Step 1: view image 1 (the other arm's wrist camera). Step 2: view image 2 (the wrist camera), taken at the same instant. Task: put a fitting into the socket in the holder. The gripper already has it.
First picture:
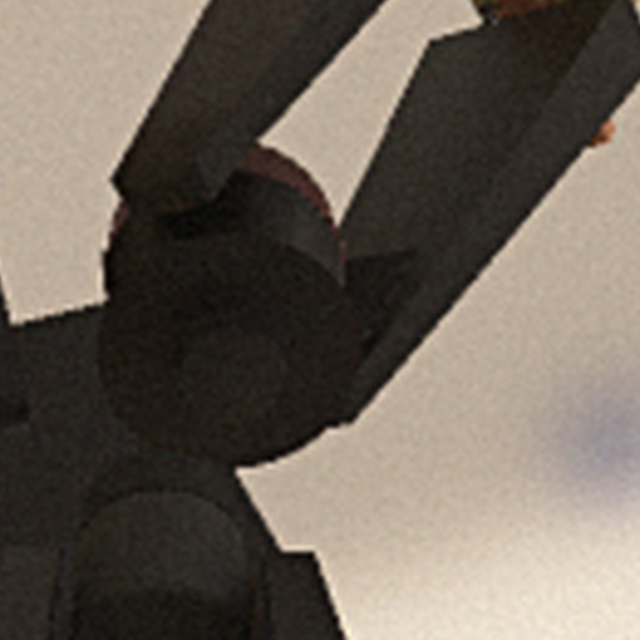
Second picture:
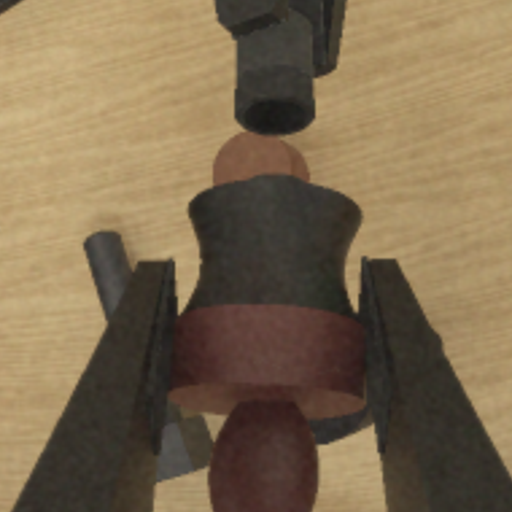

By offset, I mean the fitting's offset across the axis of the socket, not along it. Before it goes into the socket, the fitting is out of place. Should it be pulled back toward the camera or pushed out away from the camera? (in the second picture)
Pushed out

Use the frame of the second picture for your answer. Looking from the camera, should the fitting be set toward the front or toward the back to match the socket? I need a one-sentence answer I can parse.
It should be set toward the back.

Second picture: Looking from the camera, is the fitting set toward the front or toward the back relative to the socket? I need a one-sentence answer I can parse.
It is set toward the front.

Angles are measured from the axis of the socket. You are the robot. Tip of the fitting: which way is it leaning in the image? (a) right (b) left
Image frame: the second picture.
a

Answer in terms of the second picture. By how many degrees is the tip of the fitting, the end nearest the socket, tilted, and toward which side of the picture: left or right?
3° to the right
